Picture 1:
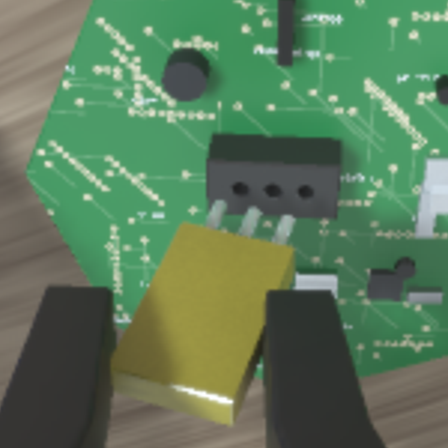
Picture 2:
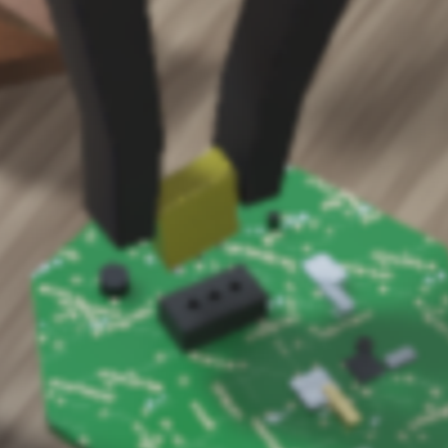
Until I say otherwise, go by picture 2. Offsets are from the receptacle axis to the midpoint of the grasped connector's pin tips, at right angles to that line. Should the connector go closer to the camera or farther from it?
Closer
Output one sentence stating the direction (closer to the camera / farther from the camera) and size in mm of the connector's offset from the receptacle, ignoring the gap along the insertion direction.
The connector is 1.5 mm farther from the camera.
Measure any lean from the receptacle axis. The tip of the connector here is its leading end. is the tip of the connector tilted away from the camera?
yes
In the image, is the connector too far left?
Yes
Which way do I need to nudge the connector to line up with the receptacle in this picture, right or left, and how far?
Right, 3.8 mm
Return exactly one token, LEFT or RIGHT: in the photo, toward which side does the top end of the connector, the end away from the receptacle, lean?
LEFT
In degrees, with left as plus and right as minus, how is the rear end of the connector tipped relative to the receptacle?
+5.2°
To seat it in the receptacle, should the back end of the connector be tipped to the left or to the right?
right
